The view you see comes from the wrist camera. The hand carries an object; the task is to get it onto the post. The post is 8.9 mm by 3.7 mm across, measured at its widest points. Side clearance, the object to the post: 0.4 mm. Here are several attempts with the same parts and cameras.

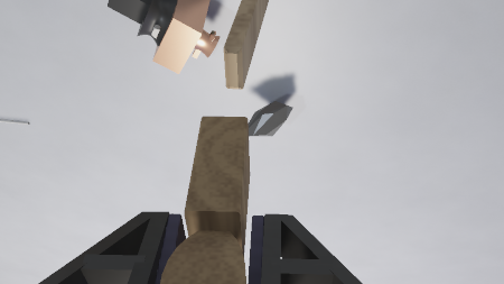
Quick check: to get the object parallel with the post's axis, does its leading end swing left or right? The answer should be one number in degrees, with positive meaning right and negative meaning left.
+6
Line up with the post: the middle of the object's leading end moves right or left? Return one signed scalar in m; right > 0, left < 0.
-0.0032
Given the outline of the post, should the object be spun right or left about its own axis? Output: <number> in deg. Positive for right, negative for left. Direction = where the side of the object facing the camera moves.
0
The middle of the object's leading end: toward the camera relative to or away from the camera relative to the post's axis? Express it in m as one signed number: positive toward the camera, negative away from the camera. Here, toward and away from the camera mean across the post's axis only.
-0.0021
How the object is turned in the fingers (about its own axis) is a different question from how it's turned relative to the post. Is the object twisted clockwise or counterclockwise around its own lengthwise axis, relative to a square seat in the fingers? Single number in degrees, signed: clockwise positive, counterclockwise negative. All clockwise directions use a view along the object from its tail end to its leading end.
0
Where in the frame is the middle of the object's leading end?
(227, 147)

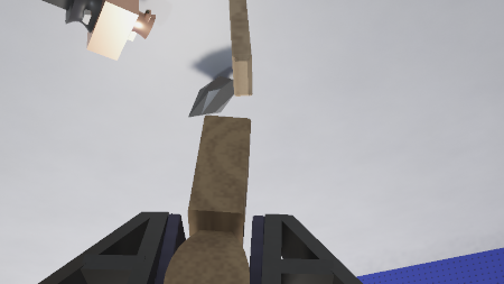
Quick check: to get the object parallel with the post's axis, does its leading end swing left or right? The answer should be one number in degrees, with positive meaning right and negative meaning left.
-6
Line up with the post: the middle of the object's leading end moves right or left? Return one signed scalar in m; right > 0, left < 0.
+0.0035
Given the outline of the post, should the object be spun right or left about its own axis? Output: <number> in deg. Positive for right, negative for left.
-4
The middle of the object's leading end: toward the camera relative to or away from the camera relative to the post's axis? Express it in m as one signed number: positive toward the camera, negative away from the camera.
-0.0033
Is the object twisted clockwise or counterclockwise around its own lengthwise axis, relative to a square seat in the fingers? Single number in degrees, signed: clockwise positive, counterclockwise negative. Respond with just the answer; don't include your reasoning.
+4
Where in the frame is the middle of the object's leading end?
(227, 147)

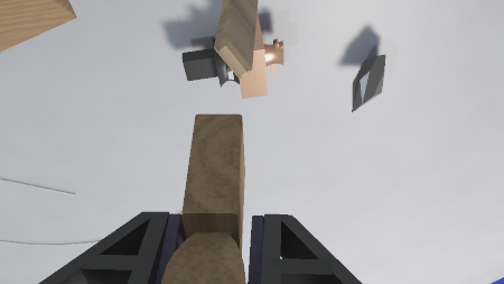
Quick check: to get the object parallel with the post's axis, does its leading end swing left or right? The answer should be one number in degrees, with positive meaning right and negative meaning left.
+2
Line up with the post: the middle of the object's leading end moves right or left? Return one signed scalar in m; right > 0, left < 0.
+0.0001
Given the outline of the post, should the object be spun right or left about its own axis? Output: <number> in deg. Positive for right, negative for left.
-36
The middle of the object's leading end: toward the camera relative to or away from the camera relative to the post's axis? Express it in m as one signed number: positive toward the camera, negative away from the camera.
+0.0001
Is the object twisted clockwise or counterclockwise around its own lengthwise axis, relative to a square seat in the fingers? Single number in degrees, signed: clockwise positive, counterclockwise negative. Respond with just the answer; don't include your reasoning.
0
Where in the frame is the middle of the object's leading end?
(221, 144)

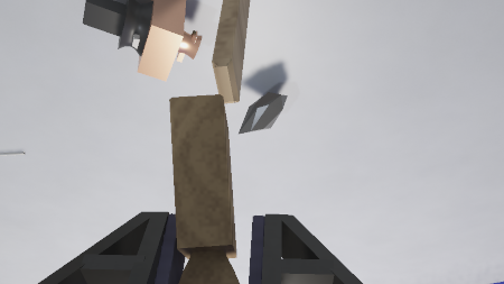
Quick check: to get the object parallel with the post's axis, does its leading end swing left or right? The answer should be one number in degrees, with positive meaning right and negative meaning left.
+12
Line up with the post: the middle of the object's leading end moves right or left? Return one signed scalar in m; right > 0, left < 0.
+0.0032
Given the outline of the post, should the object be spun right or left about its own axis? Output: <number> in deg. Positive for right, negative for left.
-7
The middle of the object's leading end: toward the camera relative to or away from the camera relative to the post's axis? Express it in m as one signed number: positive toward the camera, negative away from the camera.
+0.0031
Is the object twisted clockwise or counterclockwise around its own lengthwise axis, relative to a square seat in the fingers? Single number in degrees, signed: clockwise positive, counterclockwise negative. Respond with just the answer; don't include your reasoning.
+2
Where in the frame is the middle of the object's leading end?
(201, 114)

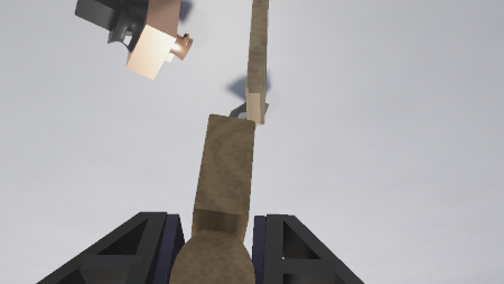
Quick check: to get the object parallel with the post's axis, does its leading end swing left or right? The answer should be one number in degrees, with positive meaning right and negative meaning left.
-1
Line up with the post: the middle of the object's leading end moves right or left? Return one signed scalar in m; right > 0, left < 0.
+0.0045
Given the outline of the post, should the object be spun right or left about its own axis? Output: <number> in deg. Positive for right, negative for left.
-10
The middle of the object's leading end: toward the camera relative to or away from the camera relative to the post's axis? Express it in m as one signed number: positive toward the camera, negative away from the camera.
+0.0018
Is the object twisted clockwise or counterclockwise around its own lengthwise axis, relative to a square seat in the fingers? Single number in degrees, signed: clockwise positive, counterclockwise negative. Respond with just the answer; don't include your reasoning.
+10
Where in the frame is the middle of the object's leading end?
(228, 147)

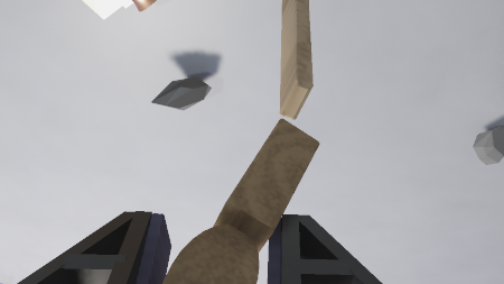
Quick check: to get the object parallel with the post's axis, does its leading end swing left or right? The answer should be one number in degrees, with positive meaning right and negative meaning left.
-19
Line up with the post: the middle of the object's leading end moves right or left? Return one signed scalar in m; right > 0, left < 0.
+0.0020
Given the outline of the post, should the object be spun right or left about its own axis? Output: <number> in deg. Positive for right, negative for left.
-1
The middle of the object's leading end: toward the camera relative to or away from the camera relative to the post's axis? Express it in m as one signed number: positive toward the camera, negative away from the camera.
+0.0008
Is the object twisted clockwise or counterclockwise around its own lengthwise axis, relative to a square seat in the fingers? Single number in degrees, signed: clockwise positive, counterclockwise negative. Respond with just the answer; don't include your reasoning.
+24
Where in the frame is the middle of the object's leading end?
(285, 155)

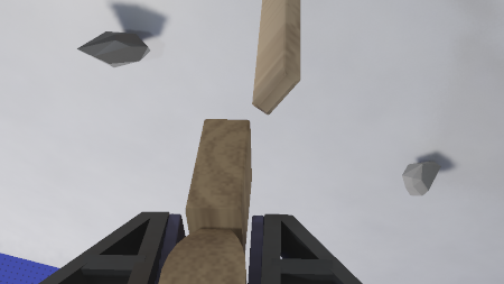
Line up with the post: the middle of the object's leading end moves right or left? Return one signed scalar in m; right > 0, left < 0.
+0.0070
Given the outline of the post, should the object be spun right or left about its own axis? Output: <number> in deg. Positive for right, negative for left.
+37
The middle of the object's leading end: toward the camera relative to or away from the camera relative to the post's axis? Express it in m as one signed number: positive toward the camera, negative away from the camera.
-0.0109
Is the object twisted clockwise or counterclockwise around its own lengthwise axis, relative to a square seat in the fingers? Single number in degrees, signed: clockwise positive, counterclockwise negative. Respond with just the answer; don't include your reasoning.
0
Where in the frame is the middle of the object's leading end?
(229, 150)

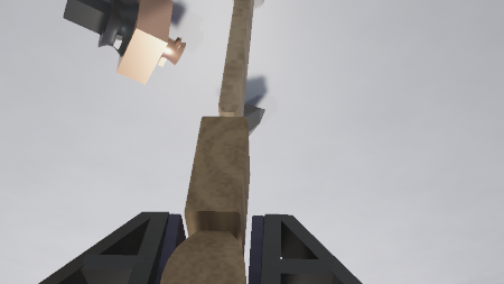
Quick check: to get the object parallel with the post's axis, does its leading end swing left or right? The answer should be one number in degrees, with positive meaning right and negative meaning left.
0
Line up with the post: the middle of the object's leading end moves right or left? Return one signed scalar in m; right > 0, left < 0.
0.0000
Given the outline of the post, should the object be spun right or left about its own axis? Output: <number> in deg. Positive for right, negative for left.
0
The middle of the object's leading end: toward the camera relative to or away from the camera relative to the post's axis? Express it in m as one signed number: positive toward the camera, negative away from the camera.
0.0000
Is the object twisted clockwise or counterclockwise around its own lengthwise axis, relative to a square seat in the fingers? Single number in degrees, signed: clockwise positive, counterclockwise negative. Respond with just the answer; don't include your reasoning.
0
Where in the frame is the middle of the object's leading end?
(227, 147)
